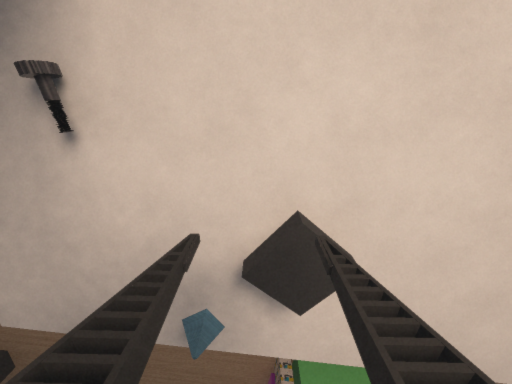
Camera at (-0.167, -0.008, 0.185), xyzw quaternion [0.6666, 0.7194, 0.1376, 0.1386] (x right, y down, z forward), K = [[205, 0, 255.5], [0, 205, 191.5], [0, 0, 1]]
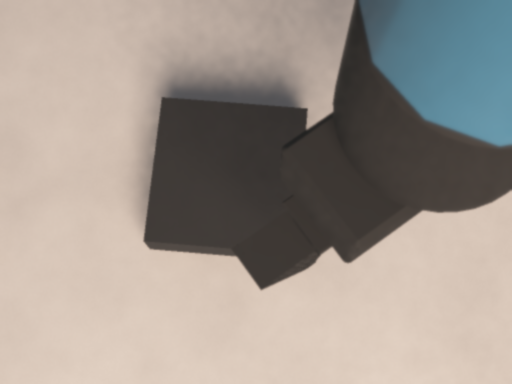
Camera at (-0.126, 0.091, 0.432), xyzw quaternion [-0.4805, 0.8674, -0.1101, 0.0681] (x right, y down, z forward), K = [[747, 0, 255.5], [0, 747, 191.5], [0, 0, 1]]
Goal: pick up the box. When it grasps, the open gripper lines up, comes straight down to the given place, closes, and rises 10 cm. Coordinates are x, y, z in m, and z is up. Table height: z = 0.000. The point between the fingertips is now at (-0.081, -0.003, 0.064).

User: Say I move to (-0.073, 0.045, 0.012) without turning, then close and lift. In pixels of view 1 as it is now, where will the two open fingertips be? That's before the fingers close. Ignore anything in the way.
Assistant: (265, 216) and (349, 217)

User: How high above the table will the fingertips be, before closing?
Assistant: 0.012 m

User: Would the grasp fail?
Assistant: Yes
